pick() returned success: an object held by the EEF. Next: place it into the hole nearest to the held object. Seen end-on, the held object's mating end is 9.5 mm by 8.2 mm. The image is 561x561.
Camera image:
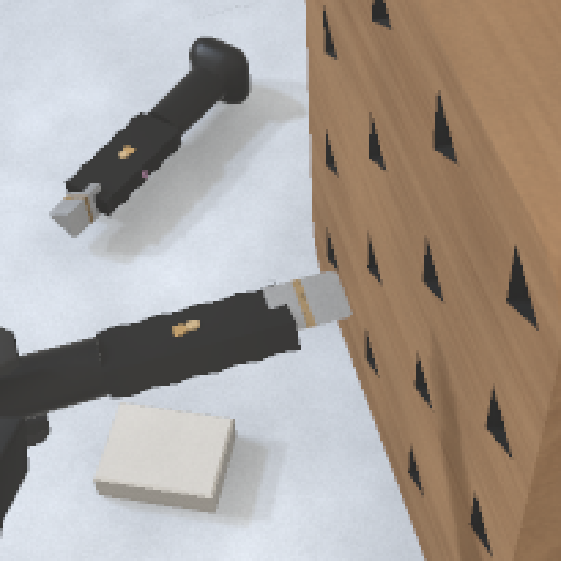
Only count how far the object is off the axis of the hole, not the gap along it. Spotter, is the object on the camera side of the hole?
No
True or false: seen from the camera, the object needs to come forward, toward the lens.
True
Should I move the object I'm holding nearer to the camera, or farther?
I should move it nearer.
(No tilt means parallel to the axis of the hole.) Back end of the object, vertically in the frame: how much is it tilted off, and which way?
2.1°, down
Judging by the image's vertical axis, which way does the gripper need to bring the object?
Up
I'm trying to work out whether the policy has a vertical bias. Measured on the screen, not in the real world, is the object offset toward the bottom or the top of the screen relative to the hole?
Bottom
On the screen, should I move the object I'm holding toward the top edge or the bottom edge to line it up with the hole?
top
